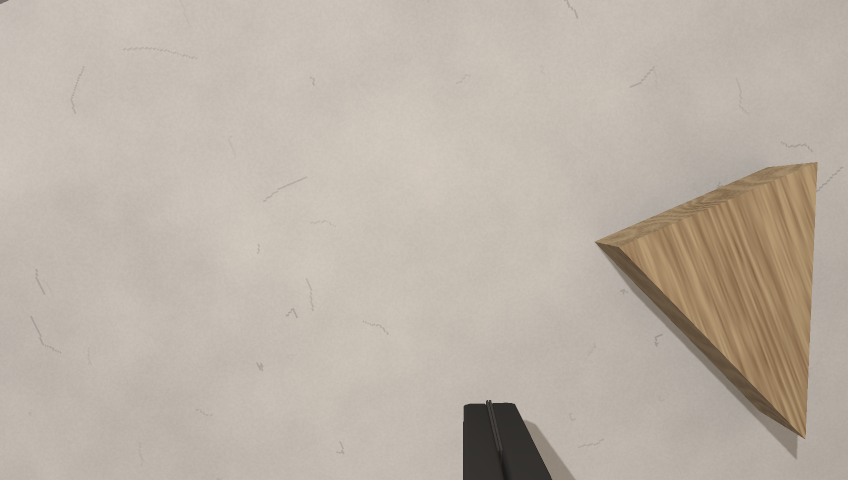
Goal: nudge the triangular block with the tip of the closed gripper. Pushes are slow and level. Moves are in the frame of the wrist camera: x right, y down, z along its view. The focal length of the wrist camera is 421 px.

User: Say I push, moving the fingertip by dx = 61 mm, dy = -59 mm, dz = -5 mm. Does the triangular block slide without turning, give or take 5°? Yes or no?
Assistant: No
